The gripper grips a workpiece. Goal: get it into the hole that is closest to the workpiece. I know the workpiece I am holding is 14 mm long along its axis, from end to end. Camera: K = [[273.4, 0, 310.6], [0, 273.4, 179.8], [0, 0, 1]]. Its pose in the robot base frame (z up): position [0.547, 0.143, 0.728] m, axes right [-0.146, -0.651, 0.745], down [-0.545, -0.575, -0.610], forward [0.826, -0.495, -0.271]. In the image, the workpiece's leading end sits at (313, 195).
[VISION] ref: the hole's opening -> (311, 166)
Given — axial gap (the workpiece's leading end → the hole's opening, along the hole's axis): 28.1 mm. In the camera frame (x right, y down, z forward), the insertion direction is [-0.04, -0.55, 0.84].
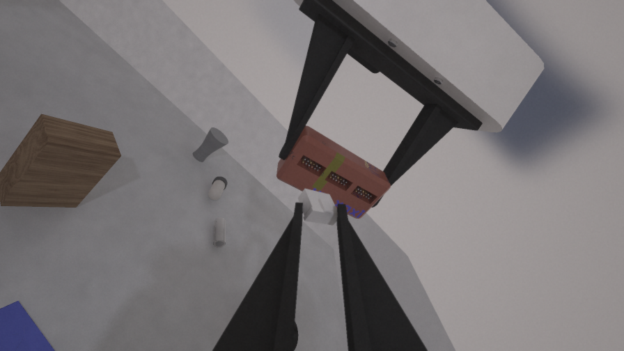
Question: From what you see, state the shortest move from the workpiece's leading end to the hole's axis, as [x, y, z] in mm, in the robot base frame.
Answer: [0.0, -0.1, 0.1]
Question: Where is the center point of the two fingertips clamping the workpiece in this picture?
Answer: (319, 208)
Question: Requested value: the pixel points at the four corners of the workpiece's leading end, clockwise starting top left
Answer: (304, 187), (329, 193), (322, 202), (297, 197)
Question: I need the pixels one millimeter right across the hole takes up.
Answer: 1.8
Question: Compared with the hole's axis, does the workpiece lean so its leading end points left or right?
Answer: left
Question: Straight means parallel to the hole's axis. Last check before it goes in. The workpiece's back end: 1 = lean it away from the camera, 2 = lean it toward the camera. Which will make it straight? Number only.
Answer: 2
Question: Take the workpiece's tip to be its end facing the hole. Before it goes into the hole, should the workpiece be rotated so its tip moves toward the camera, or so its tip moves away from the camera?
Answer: It should be rotated so its tip moves away from the camera.
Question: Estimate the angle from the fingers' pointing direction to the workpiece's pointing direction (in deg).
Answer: 23
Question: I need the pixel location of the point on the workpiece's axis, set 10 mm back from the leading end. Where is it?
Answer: (320, 211)
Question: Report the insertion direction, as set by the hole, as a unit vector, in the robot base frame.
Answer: [0.99, -0.07, 0.08]
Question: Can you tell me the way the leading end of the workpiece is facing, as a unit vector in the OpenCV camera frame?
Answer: [-0.30, -0.67, 0.68]
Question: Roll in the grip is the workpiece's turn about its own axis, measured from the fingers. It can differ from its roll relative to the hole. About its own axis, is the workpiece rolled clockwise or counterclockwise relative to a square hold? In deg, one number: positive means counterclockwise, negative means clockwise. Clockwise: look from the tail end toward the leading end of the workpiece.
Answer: -32
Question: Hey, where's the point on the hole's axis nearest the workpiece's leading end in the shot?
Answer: (314, 195)
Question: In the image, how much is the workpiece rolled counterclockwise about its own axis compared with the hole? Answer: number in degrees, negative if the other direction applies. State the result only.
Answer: 2
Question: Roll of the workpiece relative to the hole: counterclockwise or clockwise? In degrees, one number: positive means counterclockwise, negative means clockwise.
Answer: 2
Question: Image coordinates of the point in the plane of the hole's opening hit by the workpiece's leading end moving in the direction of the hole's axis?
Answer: (311, 166)
